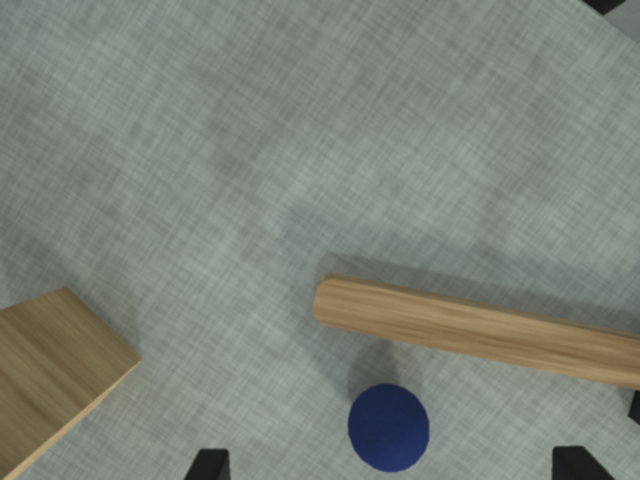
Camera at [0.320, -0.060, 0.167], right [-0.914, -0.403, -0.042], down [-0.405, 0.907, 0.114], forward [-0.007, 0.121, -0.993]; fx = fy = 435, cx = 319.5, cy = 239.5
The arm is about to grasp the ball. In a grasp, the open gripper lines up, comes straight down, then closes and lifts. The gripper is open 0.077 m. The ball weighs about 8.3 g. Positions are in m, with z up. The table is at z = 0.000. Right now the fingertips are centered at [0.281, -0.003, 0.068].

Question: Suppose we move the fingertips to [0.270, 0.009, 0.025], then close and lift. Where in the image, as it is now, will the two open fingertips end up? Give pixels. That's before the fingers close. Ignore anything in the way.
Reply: [277, 435] and [503, 433]

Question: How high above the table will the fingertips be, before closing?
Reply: 0.025 m

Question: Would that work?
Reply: No.

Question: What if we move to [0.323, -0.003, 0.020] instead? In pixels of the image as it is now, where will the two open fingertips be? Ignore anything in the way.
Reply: [156, 338] and [375, 334]

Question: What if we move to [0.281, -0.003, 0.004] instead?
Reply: [270, 367] and [470, 364]

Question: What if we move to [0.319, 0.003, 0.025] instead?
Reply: [155, 362] and [378, 358]
